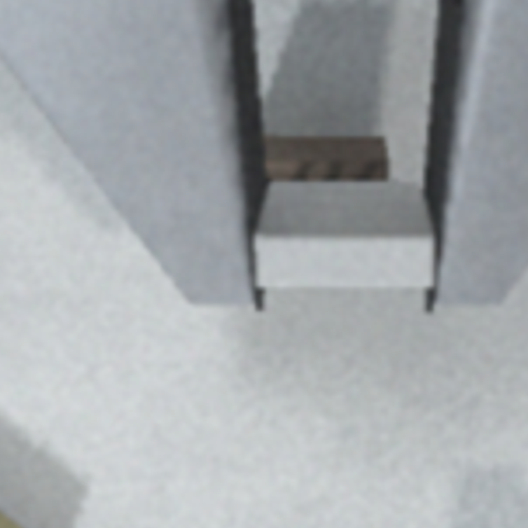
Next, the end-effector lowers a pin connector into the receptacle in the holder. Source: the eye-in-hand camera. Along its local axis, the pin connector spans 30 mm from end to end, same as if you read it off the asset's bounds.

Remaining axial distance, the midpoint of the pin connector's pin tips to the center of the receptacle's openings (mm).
Can't tell exactly from nearly end-on: about 0 to 3 mm. A side view would help.

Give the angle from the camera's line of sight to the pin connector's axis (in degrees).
12.4

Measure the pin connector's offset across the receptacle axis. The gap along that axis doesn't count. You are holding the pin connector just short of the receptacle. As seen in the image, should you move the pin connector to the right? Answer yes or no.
No

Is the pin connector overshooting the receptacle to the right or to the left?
right

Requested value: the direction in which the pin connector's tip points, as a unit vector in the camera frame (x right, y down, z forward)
[-0.01, -0.33, 0.95]

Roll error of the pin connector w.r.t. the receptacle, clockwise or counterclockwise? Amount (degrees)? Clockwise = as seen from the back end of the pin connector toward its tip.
0.0 deg

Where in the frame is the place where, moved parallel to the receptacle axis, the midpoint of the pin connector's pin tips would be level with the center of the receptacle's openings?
[345, 184]

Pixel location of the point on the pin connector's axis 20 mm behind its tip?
[345, 231]

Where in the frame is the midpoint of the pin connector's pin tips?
[345, 184]

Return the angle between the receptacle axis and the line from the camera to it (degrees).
12.6

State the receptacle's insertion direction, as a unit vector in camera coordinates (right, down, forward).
[-0.01, -0.33, 0.95]

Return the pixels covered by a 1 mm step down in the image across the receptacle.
9.0

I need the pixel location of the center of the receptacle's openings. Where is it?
[314, 185]
